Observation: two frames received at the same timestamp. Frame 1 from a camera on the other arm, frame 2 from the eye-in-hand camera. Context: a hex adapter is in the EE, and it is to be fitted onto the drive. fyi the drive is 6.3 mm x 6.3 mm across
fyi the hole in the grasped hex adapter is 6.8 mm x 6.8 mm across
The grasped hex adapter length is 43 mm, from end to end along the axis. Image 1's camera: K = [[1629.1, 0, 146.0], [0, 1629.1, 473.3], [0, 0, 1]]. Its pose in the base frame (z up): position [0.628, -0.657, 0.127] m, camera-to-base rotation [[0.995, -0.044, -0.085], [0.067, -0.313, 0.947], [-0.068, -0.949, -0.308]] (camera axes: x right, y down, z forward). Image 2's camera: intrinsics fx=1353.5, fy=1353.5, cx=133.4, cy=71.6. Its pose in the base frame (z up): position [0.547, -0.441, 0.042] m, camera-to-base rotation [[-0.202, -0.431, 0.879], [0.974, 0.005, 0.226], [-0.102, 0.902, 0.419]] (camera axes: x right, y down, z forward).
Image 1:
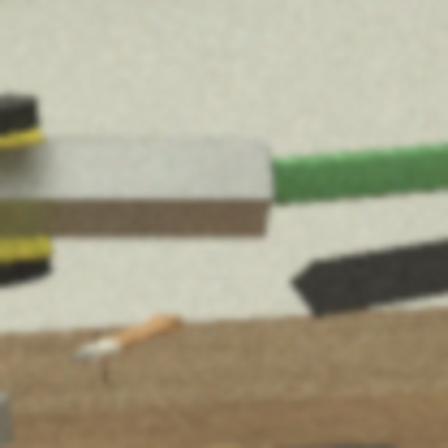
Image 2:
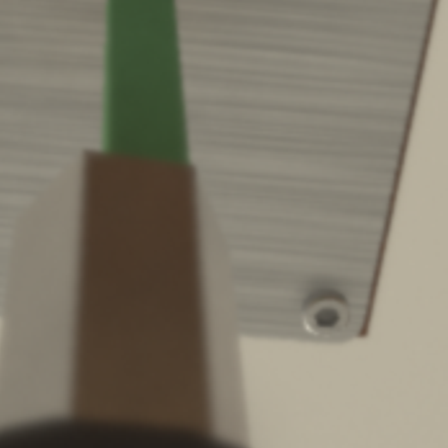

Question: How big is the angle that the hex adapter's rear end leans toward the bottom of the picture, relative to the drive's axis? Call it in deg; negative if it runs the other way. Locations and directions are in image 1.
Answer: -4.8
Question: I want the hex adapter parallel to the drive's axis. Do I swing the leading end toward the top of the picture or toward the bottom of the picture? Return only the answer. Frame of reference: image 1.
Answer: up
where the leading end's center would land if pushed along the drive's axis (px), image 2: (123, 220)
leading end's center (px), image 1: (263, 186)
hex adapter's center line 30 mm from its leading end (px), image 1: (56, 186)
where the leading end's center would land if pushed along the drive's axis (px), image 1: (274, 185)
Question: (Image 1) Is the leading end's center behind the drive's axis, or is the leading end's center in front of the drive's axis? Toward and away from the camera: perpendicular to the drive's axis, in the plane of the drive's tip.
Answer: in front
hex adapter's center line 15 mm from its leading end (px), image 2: (121, 378)
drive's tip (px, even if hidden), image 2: (145, 225)
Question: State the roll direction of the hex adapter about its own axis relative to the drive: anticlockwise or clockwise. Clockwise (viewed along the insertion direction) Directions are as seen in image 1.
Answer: clockwise
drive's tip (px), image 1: (272, 182)
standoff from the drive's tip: 1.6 mm
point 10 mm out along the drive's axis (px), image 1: (204, 188)
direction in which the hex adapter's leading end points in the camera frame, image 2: [0.00, -0.50, 0.87]
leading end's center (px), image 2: (123, 232)
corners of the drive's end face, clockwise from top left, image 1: (266, 157), (275, 162), (277, 207), (268, 201)
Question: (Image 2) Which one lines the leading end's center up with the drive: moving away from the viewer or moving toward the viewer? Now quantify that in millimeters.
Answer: away, 0.4 mm
